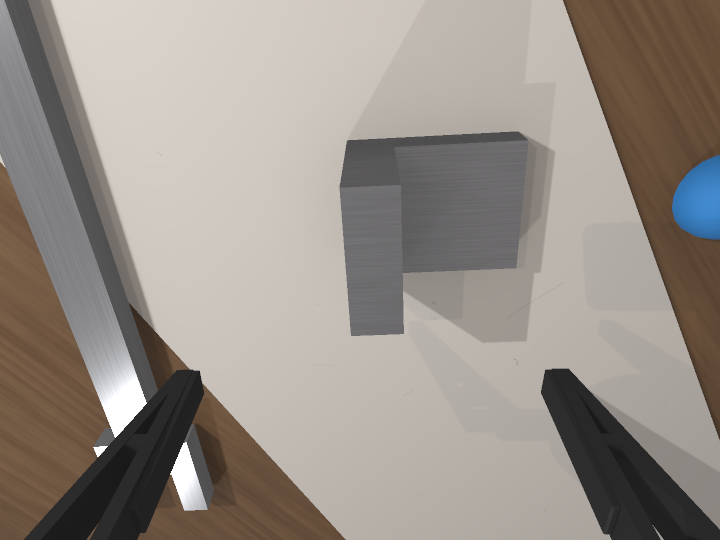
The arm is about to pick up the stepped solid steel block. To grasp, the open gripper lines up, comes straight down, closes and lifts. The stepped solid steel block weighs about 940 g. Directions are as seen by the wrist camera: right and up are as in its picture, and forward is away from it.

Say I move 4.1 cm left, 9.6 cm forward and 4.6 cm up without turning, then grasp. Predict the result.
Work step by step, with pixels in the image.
Open fingertips: (176, 224) and (365, 222)
Their height above the table: 2.0 cm
Way in: a finger hits the stepped solid steel block at (365, 277).
Answer: A finger hits the stepped solid steel block on the way in.

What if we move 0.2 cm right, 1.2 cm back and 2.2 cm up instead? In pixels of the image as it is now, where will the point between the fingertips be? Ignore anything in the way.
(382, 287)
